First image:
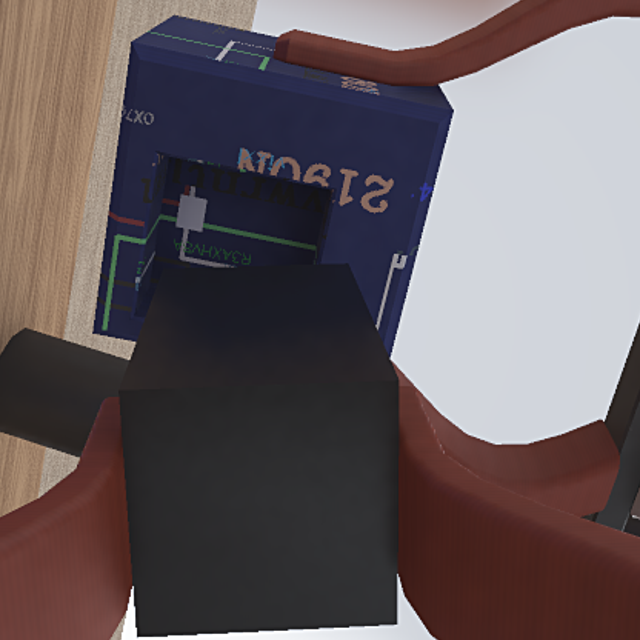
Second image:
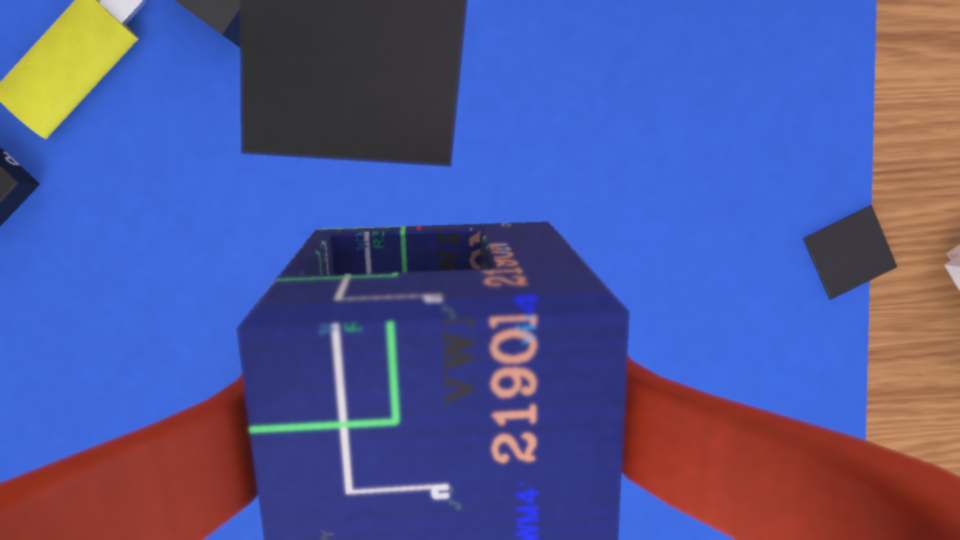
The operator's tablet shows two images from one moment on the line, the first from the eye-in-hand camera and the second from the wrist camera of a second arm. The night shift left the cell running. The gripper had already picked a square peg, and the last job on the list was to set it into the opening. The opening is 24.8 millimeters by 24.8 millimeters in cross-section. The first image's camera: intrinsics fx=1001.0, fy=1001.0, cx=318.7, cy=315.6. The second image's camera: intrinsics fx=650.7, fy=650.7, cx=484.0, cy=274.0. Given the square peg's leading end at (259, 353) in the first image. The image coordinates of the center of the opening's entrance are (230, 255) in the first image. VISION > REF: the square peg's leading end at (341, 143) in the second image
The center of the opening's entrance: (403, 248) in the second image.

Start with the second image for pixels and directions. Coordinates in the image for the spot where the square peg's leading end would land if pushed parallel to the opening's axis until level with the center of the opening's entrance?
(350, 262)

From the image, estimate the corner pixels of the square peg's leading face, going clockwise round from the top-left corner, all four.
(248, 123), (413, 136), (451, 166), (240, 153)

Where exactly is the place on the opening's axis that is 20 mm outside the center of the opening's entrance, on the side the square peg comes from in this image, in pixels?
(396, 110)

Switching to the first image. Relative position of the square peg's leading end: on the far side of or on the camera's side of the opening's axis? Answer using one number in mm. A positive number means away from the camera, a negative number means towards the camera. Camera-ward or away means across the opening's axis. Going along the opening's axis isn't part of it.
+6.7

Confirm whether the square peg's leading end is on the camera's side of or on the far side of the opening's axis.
Far side

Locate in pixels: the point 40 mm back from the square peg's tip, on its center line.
(263, 484)

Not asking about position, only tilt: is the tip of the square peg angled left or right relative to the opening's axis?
Left

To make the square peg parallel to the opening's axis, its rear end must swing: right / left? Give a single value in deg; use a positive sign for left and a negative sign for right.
+3

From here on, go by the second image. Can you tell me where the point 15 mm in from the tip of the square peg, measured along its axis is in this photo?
(346, 21)

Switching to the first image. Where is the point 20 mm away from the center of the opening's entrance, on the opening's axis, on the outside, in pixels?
(214, 306)

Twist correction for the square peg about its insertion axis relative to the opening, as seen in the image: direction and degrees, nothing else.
clockwise 12°

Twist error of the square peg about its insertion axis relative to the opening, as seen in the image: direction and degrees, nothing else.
counterclockwise 12°

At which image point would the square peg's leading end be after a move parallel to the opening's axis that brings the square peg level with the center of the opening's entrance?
(267, 309)

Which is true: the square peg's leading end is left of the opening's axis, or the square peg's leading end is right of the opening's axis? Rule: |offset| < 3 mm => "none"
Right

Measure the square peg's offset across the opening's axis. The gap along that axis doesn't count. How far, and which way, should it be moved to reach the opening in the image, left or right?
6.9 mm left

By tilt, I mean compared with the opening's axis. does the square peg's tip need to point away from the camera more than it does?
no

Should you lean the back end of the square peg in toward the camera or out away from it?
away
